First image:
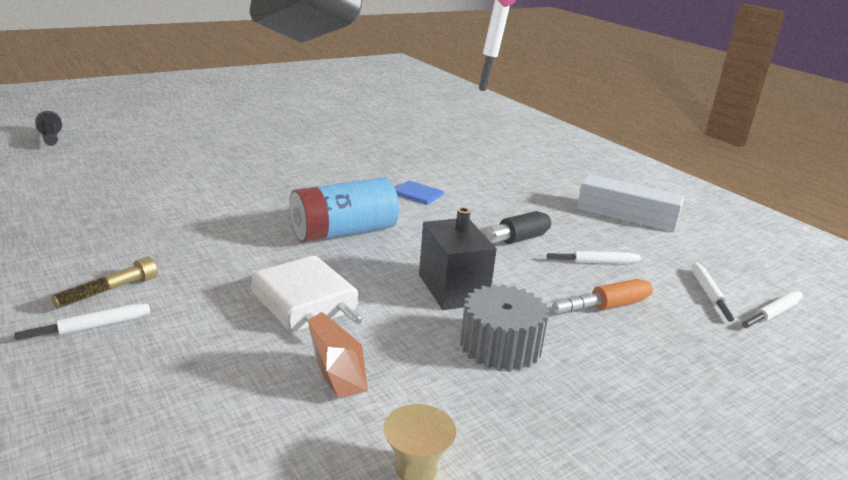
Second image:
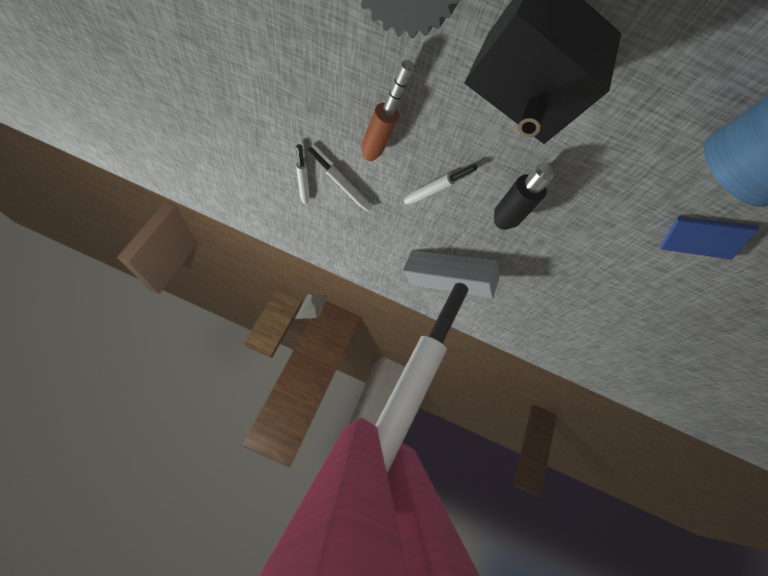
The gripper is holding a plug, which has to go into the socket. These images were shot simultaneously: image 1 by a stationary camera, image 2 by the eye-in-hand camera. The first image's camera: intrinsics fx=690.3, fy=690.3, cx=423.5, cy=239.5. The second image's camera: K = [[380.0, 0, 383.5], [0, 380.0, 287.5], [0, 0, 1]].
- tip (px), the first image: [481, 90]
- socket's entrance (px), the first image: [464, 210]
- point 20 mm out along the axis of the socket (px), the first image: [467, 175]
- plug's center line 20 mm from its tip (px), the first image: [491, 50]
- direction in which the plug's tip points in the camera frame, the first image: [-0.18, 0.85, 0.49]
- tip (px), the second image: [462, 285]
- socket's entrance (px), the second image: [528, 127]
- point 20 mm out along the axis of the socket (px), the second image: [515, 168]
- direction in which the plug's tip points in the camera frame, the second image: [0.47, -0.81, 0.36]
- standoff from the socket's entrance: 67.0 mm
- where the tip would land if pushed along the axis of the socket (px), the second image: [519, 125]
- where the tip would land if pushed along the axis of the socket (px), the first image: [468, 212]
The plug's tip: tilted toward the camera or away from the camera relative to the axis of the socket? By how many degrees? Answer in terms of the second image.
toward, 3.0°
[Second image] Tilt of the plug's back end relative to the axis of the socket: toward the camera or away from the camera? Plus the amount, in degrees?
away, 3.0°
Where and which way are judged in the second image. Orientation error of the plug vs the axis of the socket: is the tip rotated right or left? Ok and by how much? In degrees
right, 6.1°
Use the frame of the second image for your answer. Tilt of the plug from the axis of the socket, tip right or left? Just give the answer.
right
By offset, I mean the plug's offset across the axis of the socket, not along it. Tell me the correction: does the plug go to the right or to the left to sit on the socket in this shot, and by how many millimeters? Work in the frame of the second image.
To the right, 3.2 millimeters
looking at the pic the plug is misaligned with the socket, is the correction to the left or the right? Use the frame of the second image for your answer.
to the right
